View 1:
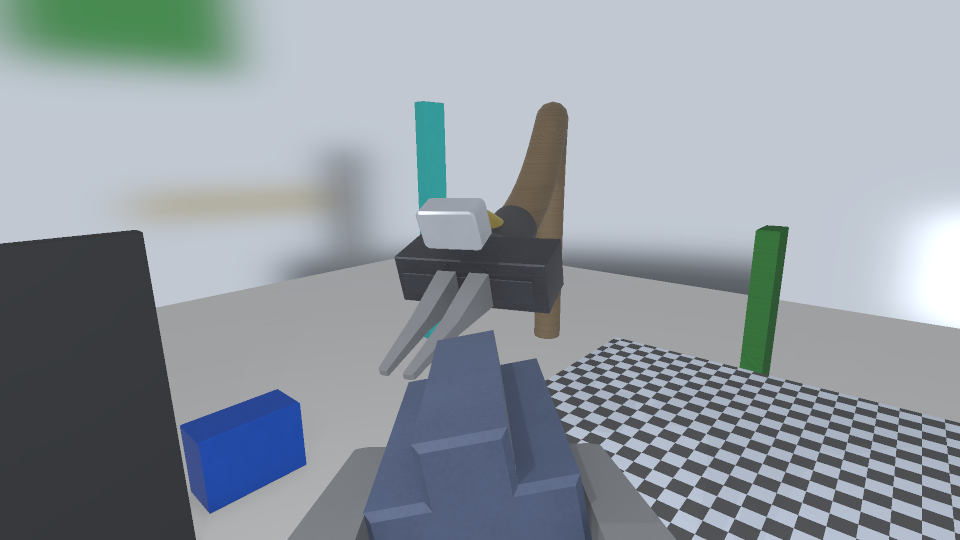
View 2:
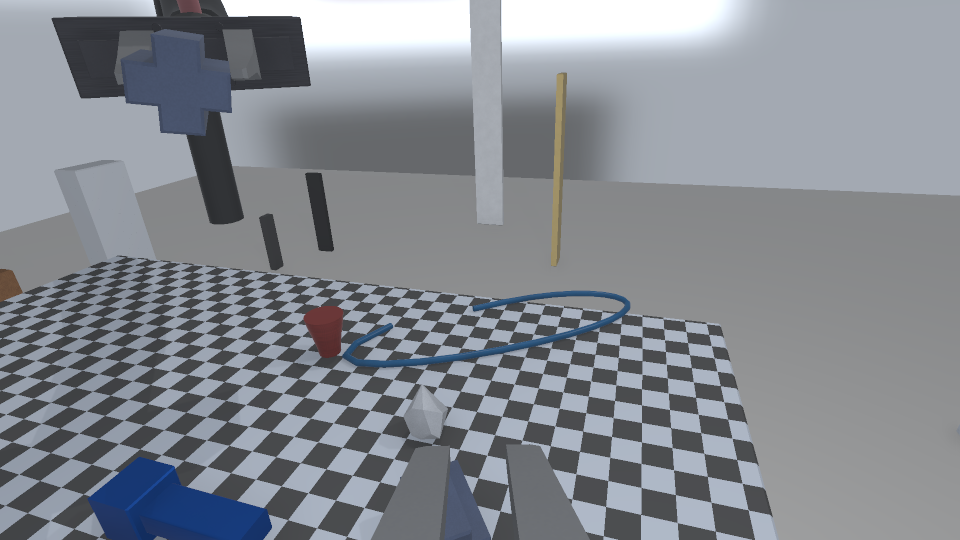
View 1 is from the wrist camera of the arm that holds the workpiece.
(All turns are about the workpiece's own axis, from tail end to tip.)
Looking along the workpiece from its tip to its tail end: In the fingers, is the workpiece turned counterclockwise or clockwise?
Clockwise

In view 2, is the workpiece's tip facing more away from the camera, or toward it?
Toward

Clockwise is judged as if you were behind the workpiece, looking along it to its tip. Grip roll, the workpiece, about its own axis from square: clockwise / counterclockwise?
Counterclockwise
